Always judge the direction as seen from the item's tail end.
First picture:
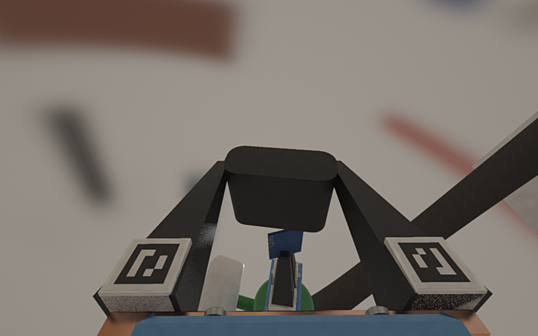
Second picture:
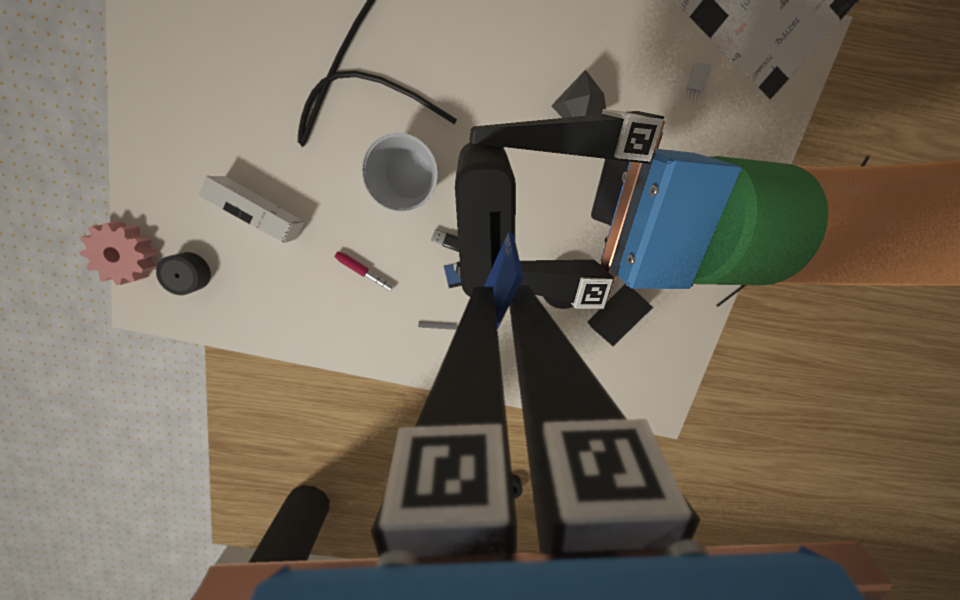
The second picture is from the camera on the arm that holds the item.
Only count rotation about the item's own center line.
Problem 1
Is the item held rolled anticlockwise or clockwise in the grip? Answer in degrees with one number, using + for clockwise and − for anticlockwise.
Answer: 23
